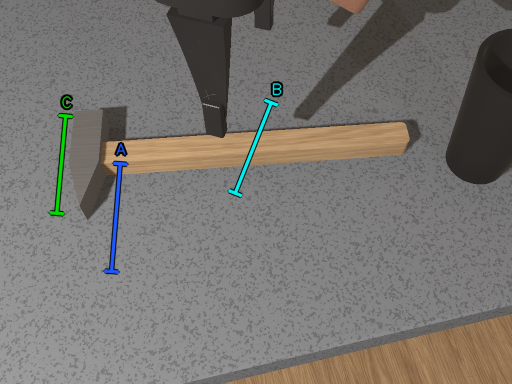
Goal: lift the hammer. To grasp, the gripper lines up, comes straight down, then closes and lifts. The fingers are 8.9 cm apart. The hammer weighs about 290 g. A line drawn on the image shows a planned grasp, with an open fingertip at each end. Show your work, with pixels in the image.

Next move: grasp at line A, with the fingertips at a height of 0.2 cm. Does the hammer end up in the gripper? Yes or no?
Open fingertips: [120, 163] and [111, 271]
Way in: a finger hits the hammer at [119, 149].
Answer: No
